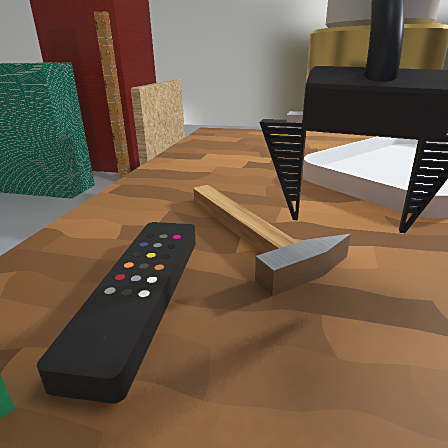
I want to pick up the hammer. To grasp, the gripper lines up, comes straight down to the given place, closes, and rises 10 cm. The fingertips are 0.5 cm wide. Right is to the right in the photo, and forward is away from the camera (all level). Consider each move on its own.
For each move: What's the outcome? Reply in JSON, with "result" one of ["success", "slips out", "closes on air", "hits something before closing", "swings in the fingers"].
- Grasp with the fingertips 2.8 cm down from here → {"result": "hits something before closing"}
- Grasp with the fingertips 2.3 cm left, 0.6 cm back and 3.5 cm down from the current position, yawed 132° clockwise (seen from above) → {"result": "hits something before closing"}
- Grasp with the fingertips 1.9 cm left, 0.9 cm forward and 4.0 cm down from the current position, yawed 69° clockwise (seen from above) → {"result": "success"}
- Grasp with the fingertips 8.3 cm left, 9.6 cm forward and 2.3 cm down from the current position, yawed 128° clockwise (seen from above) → {"result": "closes on air"}
